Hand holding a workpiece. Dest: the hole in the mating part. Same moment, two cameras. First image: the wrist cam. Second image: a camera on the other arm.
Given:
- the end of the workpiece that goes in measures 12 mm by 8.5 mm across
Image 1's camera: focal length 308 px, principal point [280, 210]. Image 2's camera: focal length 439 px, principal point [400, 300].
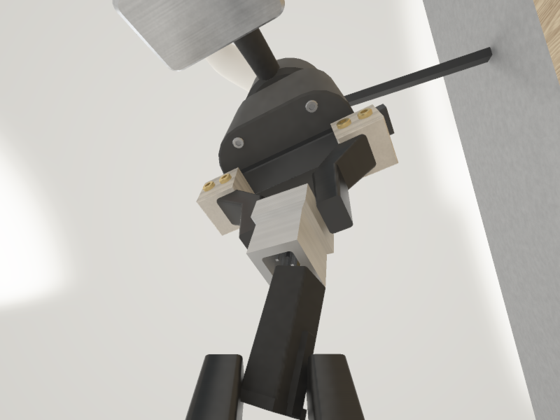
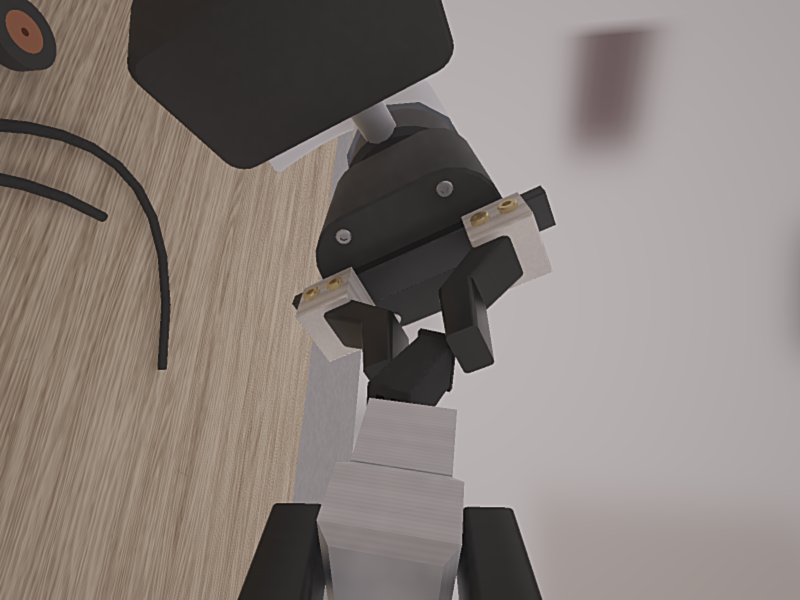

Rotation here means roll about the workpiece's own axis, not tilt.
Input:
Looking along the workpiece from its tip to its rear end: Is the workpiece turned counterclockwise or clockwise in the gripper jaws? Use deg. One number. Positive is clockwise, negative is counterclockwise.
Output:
+30

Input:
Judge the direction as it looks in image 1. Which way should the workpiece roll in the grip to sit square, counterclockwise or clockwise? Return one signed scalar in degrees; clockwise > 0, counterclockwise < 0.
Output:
+30
